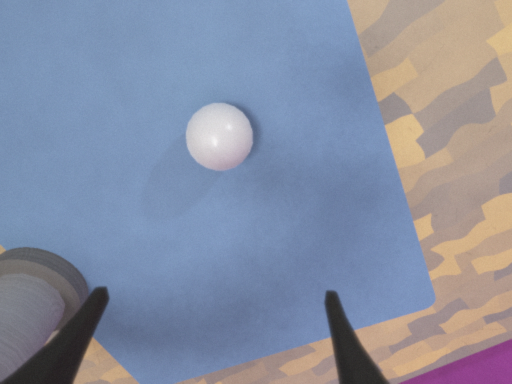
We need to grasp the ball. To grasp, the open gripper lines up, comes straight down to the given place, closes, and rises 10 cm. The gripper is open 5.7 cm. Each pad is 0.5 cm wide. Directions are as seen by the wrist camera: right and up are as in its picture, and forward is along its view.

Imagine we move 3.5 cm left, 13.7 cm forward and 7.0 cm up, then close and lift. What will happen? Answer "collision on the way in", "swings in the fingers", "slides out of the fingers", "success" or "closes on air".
collision on the way in

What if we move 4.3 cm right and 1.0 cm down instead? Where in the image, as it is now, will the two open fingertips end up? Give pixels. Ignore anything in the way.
(270, 331) and (487, 335)

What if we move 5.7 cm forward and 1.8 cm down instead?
(165, 294) and (298, 296)
